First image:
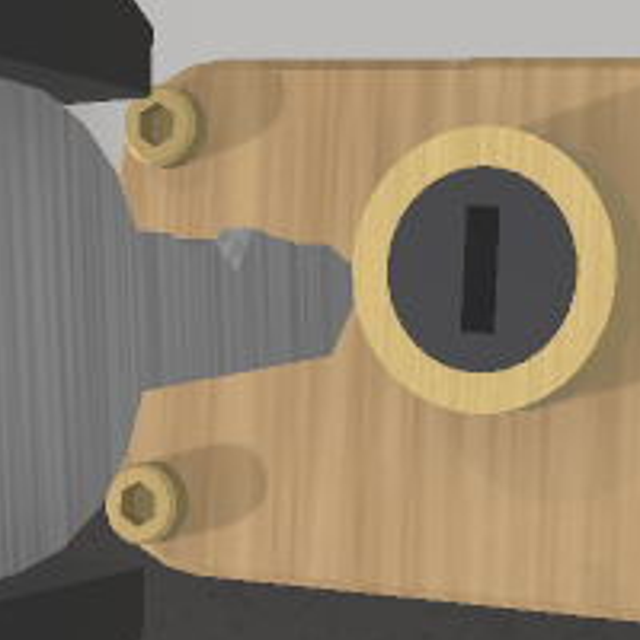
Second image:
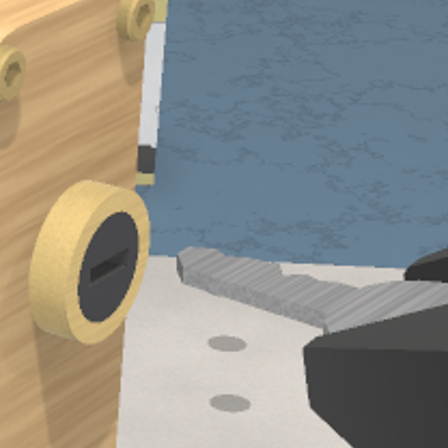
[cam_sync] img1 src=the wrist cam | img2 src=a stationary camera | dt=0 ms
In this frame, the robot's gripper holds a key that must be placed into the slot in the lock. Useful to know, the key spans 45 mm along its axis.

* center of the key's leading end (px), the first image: x=338, y=285
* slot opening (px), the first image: x=480, y=269
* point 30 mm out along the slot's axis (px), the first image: x=239, y=247
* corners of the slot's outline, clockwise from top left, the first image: x=466, y=205, x=500, y=206, x=494, y=334, x=460, y=332
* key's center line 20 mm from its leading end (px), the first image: x=148, y=307
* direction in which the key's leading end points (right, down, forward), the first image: [0.32, -0.06, 0.95]
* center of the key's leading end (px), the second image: x=182, y=257
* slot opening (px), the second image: x=108, y=267
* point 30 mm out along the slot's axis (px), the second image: x=324, y=327
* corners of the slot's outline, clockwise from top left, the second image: x=90, y=268, x=127, y=247, x=126, y=266, x=89, y=287
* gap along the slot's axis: 11 mm
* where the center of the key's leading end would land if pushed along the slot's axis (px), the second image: x=104, y=236
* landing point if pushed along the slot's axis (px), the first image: x=418, y=290
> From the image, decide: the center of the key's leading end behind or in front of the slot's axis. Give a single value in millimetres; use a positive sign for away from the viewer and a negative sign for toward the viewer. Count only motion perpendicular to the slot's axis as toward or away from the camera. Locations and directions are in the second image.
-3
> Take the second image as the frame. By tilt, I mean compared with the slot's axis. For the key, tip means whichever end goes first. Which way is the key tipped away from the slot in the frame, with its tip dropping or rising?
rising
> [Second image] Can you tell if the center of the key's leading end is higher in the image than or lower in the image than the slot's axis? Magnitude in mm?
higher, 4 mm
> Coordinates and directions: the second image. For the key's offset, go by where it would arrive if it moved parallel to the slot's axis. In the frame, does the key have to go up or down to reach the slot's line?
It has to go down in the frame.
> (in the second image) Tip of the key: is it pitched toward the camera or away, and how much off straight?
Away, 5°
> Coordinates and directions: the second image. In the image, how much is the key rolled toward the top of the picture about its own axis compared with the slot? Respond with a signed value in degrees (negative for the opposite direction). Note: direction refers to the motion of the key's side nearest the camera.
-2
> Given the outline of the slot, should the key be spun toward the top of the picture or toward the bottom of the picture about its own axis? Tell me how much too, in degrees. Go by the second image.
up, 2 degrees
